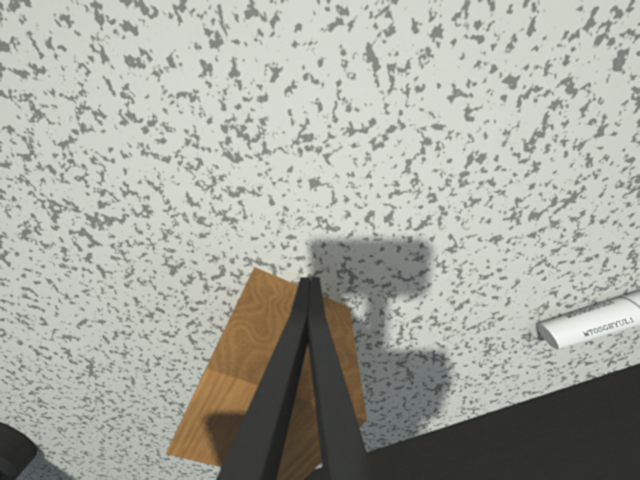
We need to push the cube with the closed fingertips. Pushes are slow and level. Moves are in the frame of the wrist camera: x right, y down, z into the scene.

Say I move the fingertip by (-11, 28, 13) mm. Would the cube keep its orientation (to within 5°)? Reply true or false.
true
